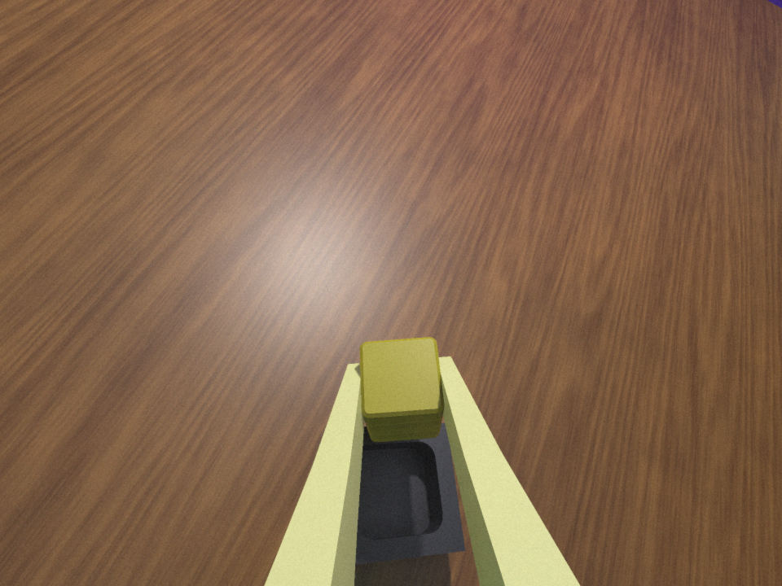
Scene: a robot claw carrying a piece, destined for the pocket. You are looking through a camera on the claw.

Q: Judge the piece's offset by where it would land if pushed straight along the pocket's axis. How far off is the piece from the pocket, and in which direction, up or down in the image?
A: 25.0 mm up
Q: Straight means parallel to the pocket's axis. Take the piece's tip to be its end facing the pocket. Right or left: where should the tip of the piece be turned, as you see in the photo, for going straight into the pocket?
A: left
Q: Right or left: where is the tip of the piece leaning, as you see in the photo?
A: right
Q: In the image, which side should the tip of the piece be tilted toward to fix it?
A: Left
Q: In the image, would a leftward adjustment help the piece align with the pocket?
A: No
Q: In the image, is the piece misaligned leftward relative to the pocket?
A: Yes
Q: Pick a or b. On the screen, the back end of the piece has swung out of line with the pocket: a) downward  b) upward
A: b
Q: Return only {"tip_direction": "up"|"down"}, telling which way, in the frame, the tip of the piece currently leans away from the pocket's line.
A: {"tip_direction": "down"}
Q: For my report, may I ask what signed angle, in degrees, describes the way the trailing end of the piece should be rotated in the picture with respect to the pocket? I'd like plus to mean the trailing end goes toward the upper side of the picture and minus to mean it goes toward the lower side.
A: -2°
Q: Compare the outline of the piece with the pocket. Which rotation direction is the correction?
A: Counterclockwise
